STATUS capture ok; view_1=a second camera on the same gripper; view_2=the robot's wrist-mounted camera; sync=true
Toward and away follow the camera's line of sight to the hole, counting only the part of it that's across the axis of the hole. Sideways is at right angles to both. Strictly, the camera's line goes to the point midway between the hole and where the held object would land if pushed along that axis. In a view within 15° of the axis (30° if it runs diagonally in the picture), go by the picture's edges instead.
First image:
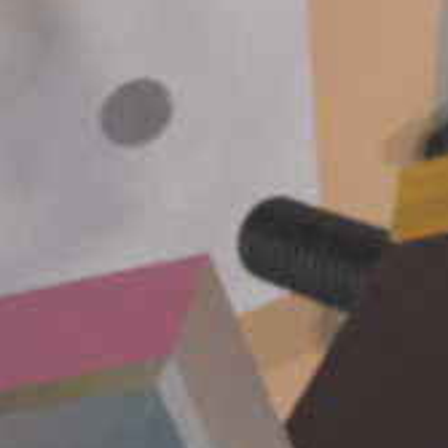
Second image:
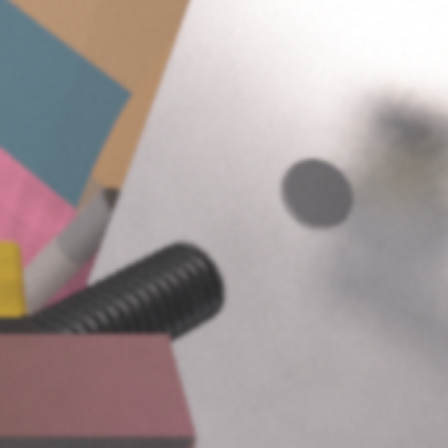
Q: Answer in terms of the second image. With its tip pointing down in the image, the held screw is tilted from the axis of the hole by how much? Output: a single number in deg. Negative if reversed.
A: -6

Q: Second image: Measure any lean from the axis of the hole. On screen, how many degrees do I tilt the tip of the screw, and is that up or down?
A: 6°, down

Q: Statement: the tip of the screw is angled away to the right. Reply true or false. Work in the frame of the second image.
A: true

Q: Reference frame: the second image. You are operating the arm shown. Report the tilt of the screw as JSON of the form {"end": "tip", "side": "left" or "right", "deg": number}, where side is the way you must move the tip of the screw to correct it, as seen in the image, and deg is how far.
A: {"end": "tip", "side": "left", "deg": 13}

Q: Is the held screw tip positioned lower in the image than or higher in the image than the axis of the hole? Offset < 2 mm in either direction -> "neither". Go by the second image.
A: neither

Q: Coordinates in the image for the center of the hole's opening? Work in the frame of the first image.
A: (137, 114)

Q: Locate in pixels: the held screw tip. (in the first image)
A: (269, 236)

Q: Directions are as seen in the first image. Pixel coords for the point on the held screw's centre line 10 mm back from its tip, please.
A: (316, 253)

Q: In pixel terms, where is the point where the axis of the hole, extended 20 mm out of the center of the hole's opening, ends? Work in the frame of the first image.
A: (190, 162)

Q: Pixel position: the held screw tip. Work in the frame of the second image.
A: (193, 279)

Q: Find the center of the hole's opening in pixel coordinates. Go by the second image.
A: (315, 194)

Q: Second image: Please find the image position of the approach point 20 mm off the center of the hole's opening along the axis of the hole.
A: (267, 227)

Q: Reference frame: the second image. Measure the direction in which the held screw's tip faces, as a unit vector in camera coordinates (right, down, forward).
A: [0.76, -0.27, 0.59]

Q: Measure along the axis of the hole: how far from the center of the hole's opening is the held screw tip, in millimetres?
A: 45.5 mm

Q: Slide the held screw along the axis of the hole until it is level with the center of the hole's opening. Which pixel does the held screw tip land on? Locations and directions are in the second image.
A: (317, 195)

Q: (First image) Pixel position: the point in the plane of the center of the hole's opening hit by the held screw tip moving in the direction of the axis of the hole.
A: (135, 114)

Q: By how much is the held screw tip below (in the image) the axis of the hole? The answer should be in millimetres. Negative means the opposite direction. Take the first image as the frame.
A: 0.3
